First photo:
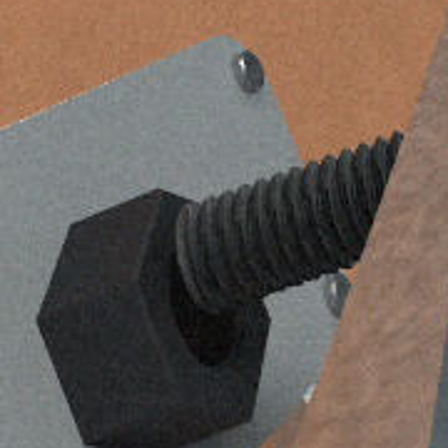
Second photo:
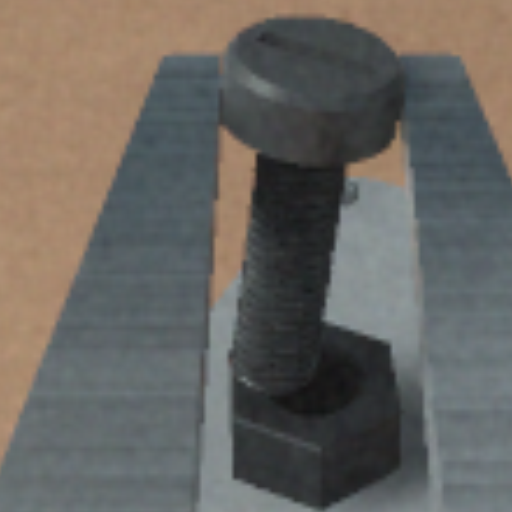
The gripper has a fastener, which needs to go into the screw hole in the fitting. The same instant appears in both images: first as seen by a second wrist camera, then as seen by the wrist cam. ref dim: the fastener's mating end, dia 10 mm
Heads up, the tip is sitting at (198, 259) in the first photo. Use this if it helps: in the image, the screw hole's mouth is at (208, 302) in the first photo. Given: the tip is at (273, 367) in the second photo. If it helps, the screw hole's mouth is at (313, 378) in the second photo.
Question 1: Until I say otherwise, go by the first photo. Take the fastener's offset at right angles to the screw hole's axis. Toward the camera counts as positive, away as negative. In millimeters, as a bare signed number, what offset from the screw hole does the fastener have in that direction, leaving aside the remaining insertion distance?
3

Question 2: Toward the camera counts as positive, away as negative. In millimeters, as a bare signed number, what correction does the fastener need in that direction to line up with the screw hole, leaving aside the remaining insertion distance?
-3

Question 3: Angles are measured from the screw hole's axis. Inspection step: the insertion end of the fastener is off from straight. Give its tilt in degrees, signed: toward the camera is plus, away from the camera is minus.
8°

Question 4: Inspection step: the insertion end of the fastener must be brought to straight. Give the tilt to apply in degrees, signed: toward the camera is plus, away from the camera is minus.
-8°

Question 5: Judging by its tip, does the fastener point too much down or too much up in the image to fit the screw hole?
up
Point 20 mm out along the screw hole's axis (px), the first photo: (405, 224)
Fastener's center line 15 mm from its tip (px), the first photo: (358, 204)
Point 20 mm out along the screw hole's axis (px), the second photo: (314, 244)
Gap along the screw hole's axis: 2 mm
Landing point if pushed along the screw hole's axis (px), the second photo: (273, 379)
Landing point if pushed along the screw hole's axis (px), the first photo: (180, 267)

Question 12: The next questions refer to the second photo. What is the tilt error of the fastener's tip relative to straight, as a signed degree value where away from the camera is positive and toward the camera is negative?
-5°

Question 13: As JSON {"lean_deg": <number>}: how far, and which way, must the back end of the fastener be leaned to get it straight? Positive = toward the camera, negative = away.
{"lean_deg": 5}

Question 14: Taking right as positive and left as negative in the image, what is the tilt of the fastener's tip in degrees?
-7°

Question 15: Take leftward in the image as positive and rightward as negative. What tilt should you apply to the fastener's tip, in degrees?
-7°
